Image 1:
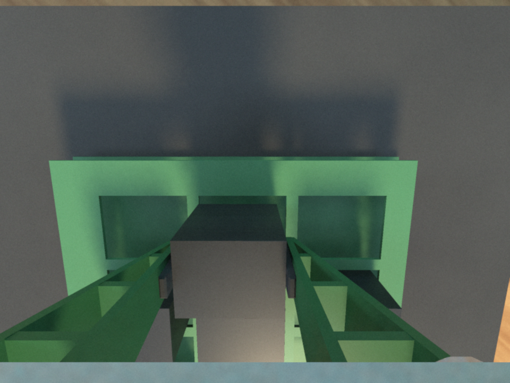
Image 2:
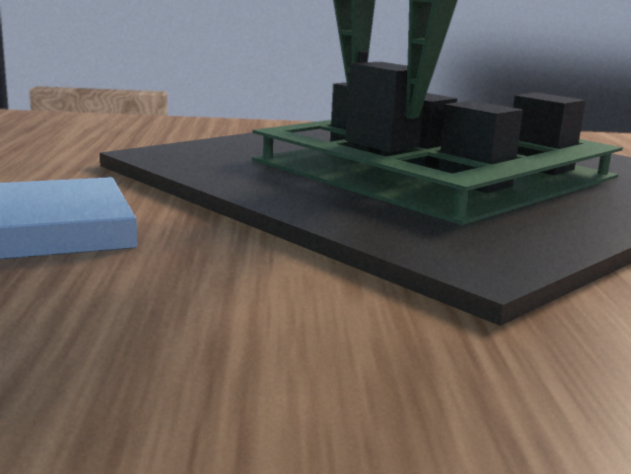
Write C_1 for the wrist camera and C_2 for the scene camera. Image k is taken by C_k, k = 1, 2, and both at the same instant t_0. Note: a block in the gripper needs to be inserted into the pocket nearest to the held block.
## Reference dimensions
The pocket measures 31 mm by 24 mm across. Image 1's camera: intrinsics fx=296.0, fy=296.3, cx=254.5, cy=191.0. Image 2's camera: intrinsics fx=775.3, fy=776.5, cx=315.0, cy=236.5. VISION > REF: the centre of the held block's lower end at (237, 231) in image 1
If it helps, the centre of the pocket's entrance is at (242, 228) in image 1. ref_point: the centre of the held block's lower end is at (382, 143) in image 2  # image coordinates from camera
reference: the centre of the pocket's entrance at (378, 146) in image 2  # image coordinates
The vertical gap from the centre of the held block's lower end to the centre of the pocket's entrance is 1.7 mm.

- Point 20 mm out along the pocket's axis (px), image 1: (240, 250)
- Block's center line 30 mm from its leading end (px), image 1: (230, 271)
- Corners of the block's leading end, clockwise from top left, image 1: (198, 203), (276, 203), (275, 258), (200, 258)
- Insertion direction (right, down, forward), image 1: [0.00, -0.21, 0.98]
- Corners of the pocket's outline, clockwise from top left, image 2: (335, 143), (370, 138), (421, 150), (386, 156)
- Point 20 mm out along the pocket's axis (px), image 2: (381, 102)
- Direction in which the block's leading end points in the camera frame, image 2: [-0.05, 0.94, 0.32]
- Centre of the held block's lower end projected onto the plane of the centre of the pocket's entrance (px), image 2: (381, 147)
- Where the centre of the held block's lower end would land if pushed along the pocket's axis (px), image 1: (238, 230)

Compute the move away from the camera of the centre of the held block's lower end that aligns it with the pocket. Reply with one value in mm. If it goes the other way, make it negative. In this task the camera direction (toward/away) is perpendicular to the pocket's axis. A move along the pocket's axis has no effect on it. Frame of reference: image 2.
0.6

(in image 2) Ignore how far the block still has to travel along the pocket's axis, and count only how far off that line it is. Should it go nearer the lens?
No
